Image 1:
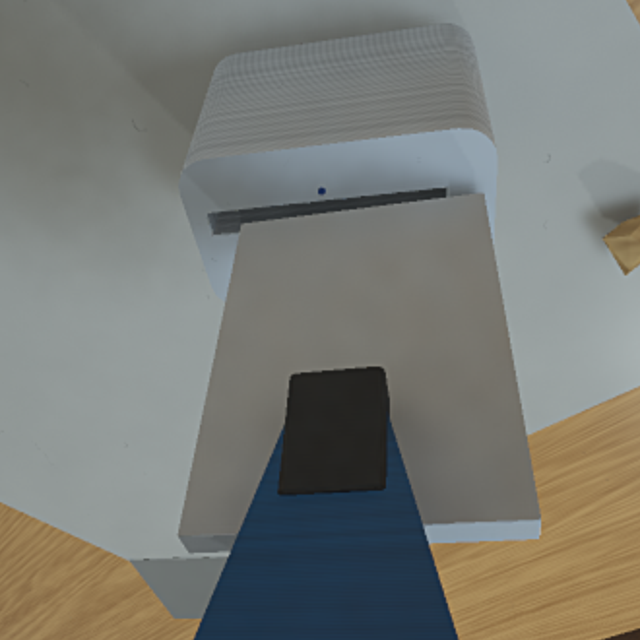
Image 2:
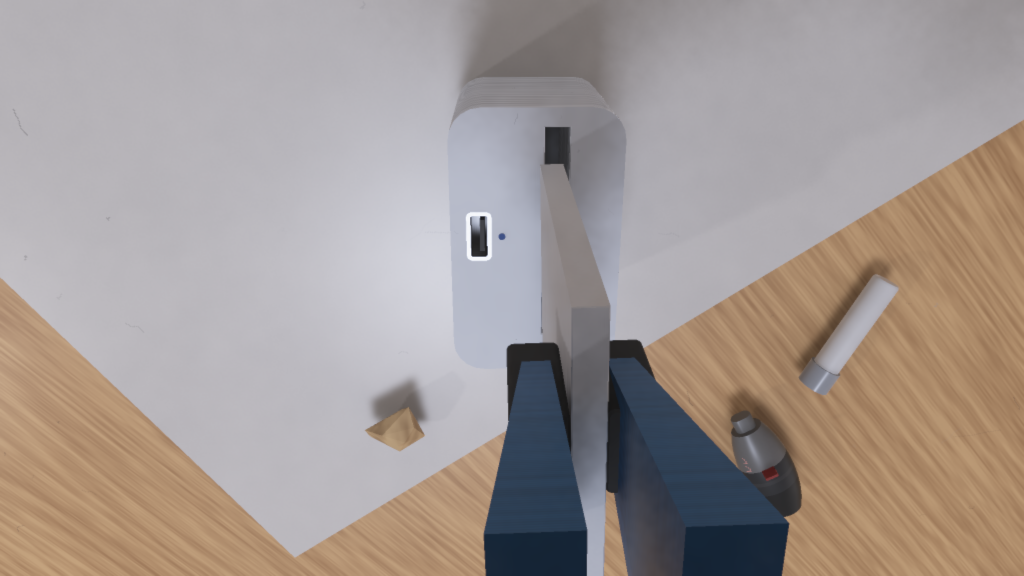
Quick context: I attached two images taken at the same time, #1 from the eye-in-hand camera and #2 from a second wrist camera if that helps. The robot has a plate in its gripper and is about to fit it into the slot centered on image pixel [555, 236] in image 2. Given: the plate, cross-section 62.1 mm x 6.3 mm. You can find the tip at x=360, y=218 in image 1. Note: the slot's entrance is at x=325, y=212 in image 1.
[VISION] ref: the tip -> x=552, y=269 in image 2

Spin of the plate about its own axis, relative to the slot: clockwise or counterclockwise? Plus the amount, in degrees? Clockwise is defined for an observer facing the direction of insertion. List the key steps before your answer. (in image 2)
Across its tip, its midline runs from x=541, y=269 to x=563, y=268
Matched to the slot, that would run from x=541, y=269 to x=563, y=269
So it's rolled about 2° counterclockwise
So: counterclockwise, 2°

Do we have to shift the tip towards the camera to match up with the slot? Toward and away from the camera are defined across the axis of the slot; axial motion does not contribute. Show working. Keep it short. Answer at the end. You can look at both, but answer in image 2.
Image 2: tip at x=552, y=269, slot at x=555, y=236
Image 1: tip at x=360, y=218, slot at x=325, y=212
Let g be the gap along the axis, d the offset away from image 2's camera, and s the offset to the right in image 2
s ≈ -2.8 mm
In image 2 it looks 9.2 mm out along the axis: 0.34 g + 0.94 d + 0.02 s = 9.2
In image 1 it looks 0.7 mm out along the axis: 0.56 g - 0.34 d - 0.75 s = 0.7
Solving: g = 2.9 mm, d = 8.8 mm
So: yes
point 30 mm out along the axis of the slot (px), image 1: x=319, y=287
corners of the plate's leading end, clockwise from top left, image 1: x=241, y=223, x=483, y=192, x=483, y=213, x=247, y=243
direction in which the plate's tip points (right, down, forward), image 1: [0.06, -0.77, 0.64]
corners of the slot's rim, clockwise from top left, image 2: x=545, y=127, x=570, y=127, x=564, y=333, x=541, y=333
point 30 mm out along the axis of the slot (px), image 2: x=564, y=275
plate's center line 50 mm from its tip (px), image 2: x=567, y=350
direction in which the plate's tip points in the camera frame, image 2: [-0.02, -0.39, 0.92]
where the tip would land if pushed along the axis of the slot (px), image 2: x=551, y=265
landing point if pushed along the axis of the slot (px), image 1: x=360, y=212

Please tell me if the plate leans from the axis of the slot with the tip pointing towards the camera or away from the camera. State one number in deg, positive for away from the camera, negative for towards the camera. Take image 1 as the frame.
0
